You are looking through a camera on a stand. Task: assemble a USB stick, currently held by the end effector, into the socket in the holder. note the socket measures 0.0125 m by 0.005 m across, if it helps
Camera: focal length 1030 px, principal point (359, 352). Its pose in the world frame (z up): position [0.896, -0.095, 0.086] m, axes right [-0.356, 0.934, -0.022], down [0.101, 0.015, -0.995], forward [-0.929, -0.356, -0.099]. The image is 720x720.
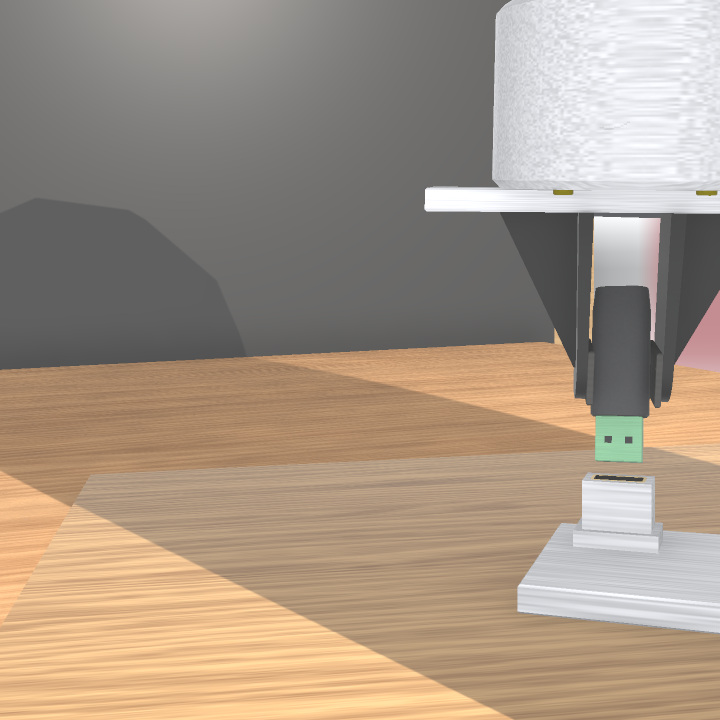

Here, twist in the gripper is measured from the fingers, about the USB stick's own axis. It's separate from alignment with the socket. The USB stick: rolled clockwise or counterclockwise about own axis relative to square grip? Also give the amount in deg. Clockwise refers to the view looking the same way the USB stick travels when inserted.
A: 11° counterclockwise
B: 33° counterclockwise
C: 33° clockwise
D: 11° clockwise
D
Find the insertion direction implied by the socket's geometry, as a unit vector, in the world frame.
[0.00, 0.00, -1.00]
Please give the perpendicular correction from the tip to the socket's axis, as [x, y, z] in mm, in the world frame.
[0.1, 0.0, 0.0]
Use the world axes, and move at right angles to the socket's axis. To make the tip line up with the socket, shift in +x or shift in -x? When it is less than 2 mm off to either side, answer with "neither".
neither
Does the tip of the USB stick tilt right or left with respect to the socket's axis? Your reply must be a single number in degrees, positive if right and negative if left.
-1
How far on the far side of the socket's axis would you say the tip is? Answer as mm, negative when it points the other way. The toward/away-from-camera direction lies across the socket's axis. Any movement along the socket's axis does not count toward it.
0
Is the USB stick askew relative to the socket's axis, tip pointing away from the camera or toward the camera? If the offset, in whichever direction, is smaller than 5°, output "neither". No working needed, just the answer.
Toward
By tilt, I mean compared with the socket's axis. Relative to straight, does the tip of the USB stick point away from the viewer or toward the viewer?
toward
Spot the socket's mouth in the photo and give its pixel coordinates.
(618, 478)
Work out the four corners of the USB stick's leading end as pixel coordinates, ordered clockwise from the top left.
(594, 460), (641, 462), (643, 463), (596, 461)
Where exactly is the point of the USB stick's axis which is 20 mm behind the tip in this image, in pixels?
(620, 386)
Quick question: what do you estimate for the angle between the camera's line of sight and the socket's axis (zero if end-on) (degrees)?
77
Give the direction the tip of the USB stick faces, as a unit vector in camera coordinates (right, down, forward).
[-0.05, 0.99, -0.14]
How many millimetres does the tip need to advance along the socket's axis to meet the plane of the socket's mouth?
4 mm
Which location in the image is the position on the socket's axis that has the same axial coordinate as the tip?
(618, 462)
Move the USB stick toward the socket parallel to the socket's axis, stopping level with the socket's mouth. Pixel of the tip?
(618, 478)
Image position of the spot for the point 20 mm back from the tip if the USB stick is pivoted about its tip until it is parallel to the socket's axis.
(619, 386)
